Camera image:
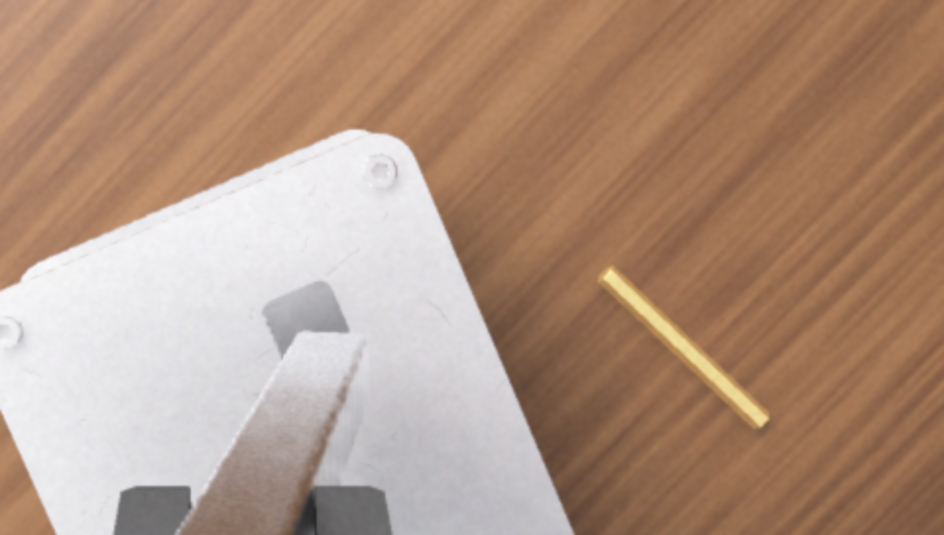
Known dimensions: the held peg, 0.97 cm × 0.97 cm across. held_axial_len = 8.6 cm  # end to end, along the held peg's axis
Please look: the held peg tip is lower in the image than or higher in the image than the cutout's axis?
Lower
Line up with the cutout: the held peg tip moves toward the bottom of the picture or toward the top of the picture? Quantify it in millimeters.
Up, 1.9 mm
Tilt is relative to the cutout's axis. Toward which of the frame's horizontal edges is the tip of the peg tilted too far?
Toward the top edge
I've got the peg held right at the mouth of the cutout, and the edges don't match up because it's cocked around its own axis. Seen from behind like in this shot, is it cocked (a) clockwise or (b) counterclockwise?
a
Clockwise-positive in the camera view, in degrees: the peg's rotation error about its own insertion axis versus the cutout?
23°
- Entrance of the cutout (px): (307, 324)
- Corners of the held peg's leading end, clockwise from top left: (295, 331), (369, 334), (368, 406), (295, 403)
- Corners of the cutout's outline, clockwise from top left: (258, 305), (326, 276), (356, 344), (287, 373)
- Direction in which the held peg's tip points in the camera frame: [0.18, -0.14, 0.97]
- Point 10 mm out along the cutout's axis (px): (310, 336)
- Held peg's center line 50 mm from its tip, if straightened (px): (364, 473)
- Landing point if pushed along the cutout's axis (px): (322, 337)
